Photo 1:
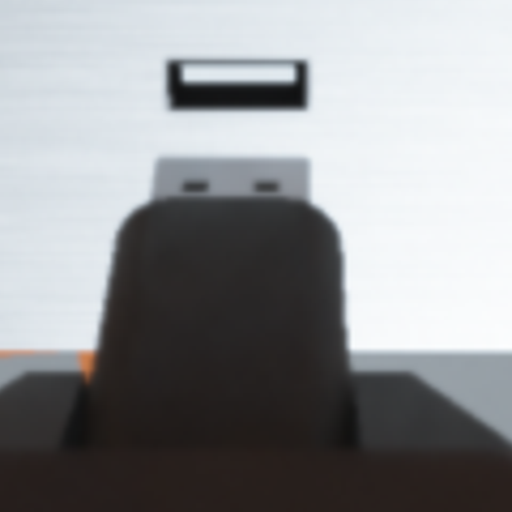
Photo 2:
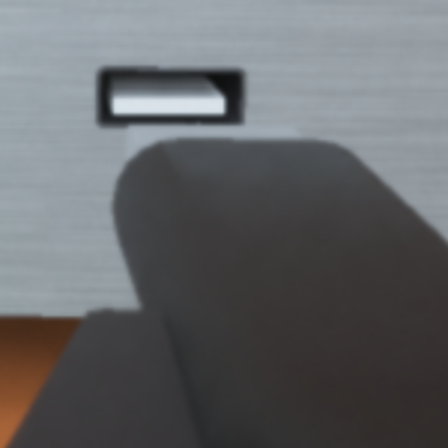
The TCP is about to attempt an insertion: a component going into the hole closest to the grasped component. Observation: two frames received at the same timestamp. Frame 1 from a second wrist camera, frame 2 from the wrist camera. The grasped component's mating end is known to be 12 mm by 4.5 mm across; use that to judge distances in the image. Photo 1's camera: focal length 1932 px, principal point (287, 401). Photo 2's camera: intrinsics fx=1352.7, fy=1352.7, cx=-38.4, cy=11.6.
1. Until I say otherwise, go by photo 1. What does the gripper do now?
It's lined up and straight, so push it straight in.
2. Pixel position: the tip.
(233, 182)
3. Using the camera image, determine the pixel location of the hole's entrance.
(238, 86)
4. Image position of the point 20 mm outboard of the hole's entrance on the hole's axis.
(232, 182)
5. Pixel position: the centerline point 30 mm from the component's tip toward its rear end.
(221, 374)
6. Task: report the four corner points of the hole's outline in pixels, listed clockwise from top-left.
(166, 60), (309, 60), (308, 111), (168, 111)
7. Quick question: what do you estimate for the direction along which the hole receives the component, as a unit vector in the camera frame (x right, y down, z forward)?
[0.00, -0.51, 0.86]
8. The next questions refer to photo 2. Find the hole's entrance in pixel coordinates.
(170, 97)
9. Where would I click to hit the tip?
(209, 155)
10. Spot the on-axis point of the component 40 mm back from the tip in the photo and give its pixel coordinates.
(370, 397)
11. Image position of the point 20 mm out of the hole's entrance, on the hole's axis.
(210, 156)
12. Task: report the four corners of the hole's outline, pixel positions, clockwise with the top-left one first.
(100, 70), (242, 71), (240, 125), (99, 123)
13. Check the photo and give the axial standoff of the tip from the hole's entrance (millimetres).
19.8 mm
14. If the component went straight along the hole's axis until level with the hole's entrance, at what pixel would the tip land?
(169, 97)
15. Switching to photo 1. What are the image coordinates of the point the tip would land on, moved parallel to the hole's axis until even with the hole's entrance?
(238, 86)
